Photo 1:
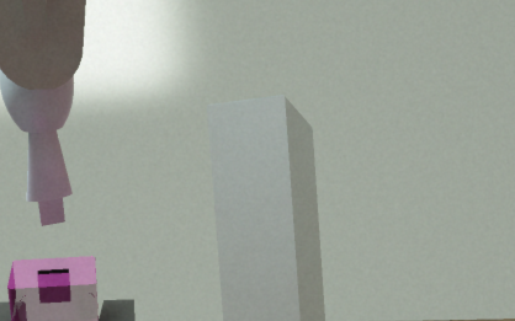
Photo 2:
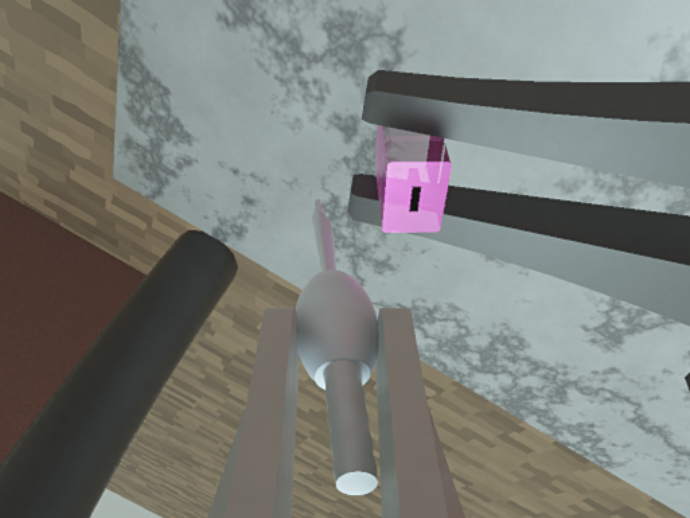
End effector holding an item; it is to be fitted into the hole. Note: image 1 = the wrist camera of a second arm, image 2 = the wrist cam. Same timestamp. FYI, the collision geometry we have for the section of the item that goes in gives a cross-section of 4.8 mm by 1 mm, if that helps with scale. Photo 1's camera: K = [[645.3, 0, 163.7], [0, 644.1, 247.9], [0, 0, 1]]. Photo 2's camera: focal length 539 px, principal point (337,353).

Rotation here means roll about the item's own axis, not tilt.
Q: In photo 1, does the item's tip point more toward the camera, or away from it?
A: away
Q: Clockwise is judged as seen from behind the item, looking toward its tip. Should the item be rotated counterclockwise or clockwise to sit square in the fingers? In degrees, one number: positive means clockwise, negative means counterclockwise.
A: 14
